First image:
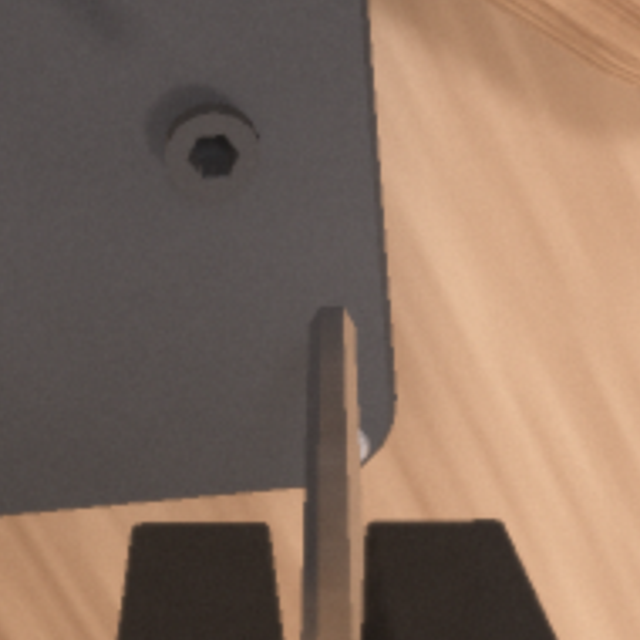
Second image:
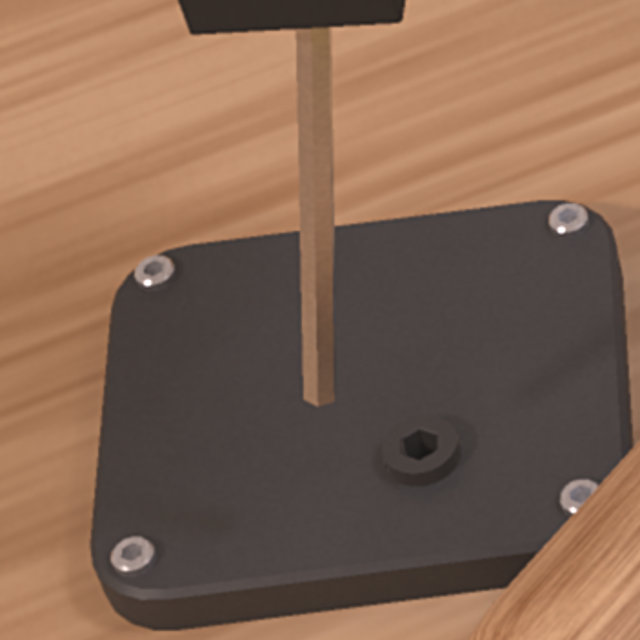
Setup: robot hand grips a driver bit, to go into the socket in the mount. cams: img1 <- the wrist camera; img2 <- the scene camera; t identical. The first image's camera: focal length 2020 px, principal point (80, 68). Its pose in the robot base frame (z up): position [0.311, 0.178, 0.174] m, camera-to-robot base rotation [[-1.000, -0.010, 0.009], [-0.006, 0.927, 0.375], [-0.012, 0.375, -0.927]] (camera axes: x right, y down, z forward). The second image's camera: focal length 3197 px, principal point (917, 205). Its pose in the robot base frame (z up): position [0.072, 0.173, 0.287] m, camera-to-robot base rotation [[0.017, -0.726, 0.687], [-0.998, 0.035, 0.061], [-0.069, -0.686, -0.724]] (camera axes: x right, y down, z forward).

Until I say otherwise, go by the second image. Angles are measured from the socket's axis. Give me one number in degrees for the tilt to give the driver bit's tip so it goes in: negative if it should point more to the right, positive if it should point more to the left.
-12°

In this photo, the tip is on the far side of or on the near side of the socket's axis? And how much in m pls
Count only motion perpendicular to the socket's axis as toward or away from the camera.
0.006 m to the near side

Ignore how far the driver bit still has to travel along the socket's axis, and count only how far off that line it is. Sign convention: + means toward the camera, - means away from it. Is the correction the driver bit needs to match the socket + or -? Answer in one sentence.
The correction is -.

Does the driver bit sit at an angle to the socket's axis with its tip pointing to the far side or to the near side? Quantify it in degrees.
2 deg to the near side

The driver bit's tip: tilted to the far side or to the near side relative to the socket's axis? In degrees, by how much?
2 deg to the near side

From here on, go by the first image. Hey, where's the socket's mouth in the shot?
(213, 157)

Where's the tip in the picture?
(331, 324)

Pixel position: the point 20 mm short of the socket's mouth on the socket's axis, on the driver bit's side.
(225, 260)

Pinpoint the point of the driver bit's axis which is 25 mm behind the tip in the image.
(332, 441)

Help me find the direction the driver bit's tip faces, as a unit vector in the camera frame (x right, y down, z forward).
[0.12, -0.20, 0.97]

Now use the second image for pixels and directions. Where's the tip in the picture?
(320, 396)

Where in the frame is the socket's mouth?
(419, 443)

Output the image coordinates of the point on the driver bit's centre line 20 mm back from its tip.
(317, 257)

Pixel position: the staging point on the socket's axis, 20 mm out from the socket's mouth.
(386, 327)

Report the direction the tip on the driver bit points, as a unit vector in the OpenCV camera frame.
[-0.11, 0.76, 0.65]

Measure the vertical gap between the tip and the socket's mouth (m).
0.019

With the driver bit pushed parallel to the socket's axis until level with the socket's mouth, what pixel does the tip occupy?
(355, 507)

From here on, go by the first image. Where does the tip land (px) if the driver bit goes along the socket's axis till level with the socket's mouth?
(309, 219)

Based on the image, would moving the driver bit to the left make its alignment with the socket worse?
No

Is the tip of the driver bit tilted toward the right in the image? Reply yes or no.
yes

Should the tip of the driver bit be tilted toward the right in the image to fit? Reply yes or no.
no

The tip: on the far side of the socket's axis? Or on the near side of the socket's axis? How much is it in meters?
0.008 m to the far side

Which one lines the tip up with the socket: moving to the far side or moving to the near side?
Near side
